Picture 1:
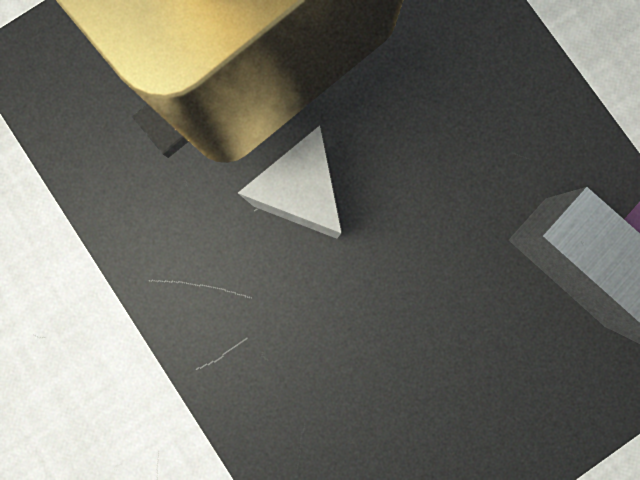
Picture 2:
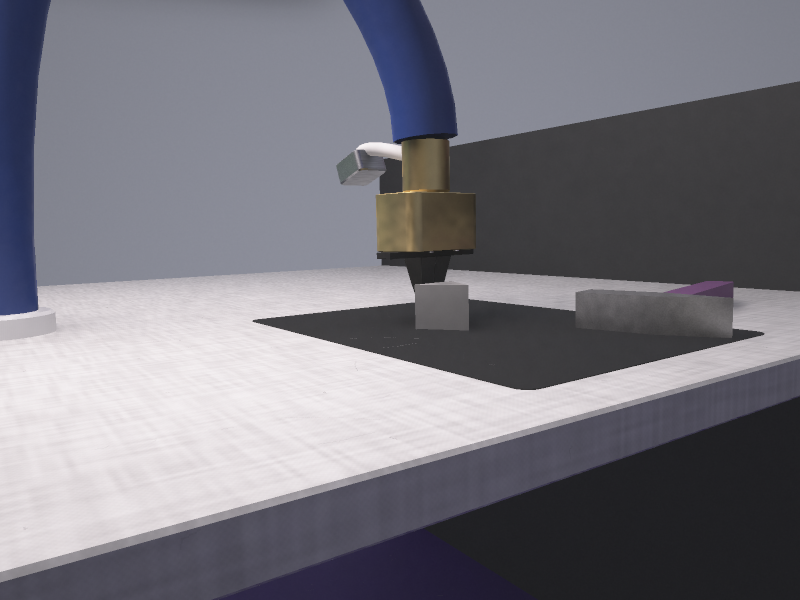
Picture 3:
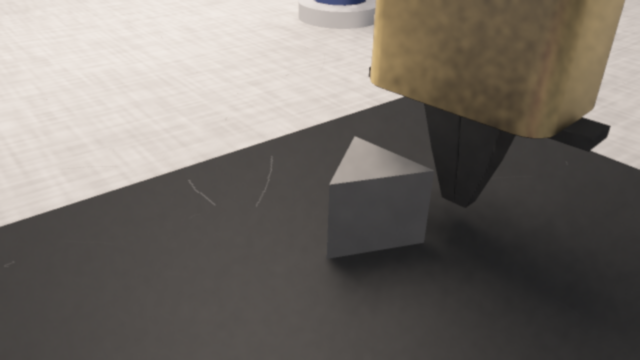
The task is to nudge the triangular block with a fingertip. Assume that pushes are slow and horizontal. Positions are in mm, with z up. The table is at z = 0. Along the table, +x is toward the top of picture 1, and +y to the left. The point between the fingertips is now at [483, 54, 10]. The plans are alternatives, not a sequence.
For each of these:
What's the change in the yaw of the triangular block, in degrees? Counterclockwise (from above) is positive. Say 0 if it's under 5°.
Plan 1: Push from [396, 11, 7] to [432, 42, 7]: 0
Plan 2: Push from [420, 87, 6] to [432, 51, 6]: -31
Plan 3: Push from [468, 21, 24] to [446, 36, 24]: 29
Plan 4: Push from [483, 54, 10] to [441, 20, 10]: -62
